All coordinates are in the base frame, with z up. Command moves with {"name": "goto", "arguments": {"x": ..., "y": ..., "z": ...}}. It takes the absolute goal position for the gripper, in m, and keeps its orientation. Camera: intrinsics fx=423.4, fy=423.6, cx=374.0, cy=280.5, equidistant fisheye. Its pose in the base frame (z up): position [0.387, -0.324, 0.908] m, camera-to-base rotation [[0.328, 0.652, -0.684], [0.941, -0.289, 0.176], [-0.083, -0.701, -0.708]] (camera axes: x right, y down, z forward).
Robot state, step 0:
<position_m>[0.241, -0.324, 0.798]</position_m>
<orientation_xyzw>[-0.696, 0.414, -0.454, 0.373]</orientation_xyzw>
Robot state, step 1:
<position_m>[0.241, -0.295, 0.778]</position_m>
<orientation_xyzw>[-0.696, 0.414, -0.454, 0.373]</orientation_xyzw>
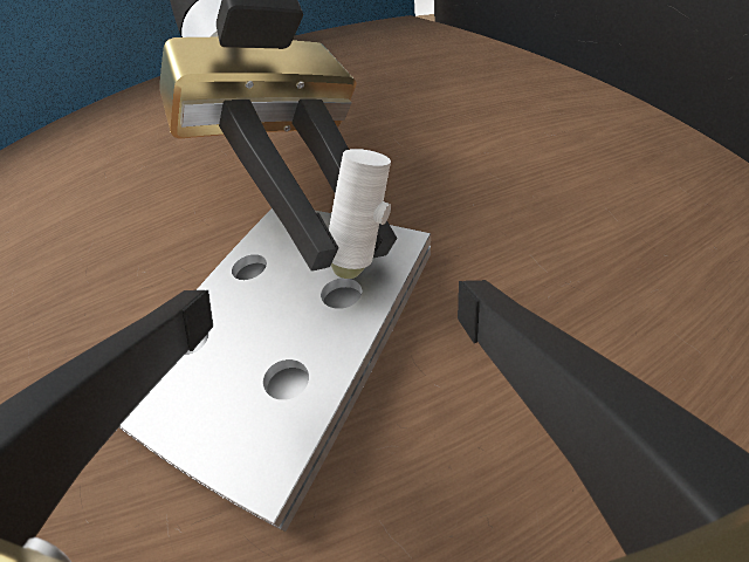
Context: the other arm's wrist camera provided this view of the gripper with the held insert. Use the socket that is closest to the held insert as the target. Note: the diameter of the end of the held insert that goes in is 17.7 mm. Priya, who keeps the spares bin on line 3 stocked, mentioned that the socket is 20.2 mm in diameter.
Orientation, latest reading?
[-0.696, 0.414, -0.454, 0.373]
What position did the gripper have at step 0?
[0.241, -0.324, 0.798]
